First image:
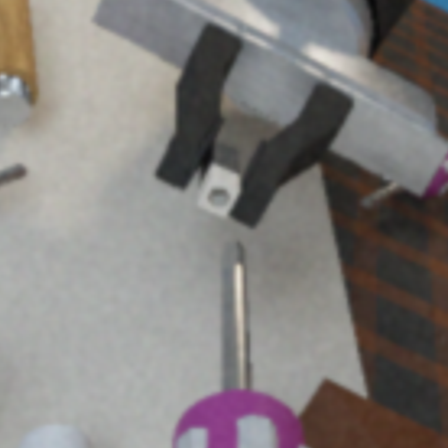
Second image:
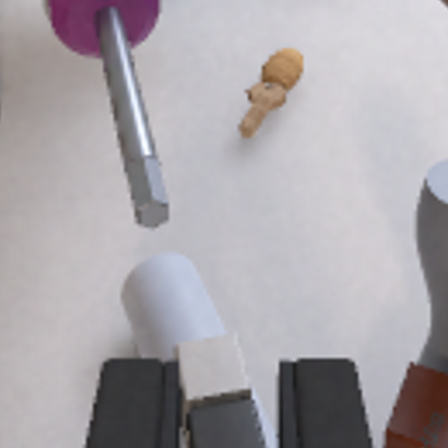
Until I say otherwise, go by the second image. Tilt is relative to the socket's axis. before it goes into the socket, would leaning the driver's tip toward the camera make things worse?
yes

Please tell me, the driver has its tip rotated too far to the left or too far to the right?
Too far to the right.

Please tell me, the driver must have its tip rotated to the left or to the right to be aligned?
To the left.

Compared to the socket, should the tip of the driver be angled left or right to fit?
Left.

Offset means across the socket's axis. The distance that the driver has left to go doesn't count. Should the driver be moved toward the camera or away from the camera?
away from the camera

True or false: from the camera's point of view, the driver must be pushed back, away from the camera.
True

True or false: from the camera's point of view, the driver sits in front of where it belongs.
True

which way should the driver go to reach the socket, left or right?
right

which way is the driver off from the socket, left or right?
left
